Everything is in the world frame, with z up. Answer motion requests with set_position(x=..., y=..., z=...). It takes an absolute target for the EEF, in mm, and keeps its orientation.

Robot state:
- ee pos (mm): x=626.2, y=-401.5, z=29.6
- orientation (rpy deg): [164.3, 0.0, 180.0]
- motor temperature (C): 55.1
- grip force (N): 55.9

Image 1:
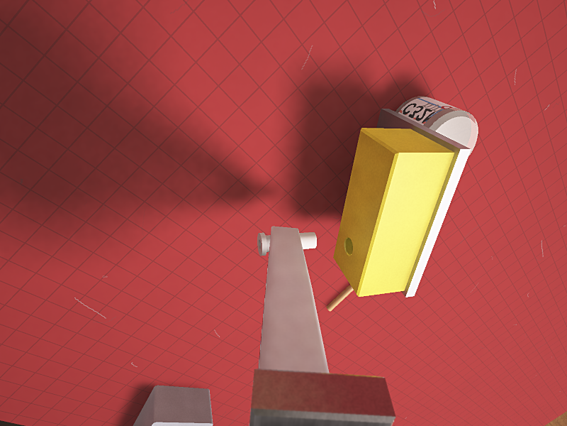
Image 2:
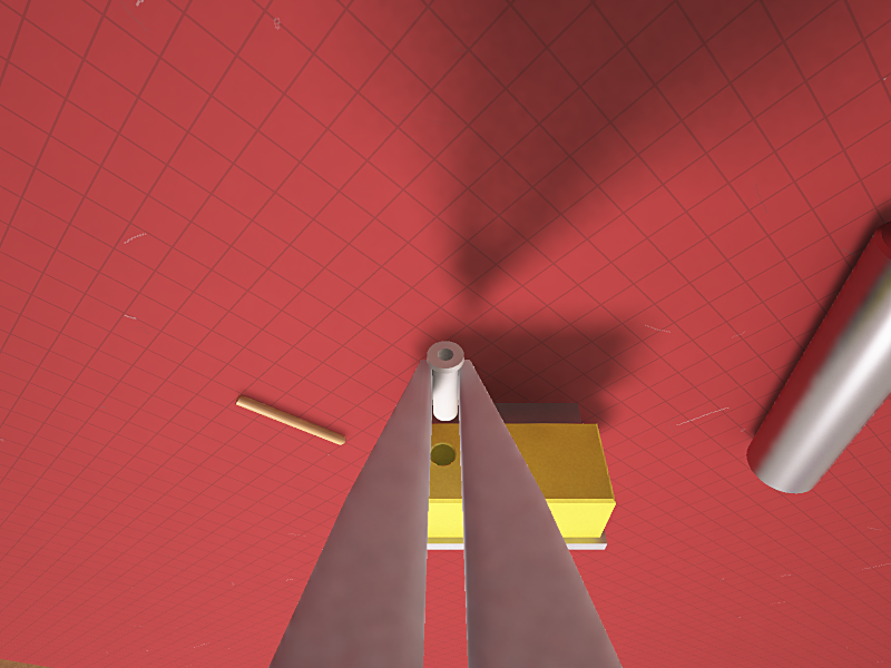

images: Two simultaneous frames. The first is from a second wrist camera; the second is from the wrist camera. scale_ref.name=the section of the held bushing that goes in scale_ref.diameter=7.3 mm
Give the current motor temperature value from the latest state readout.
55.1 C
